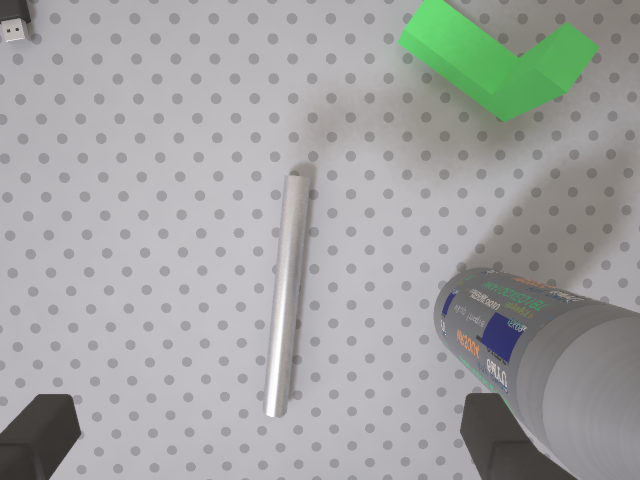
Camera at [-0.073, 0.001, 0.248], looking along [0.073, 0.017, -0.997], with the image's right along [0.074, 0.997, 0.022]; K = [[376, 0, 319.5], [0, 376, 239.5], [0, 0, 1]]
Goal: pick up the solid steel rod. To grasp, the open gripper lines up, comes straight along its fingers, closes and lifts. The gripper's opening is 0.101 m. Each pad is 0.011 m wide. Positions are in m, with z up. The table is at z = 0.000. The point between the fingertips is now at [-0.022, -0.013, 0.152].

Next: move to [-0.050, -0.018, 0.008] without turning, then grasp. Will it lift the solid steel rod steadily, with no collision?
Yes

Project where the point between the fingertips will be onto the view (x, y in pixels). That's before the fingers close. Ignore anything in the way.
[285, 251]
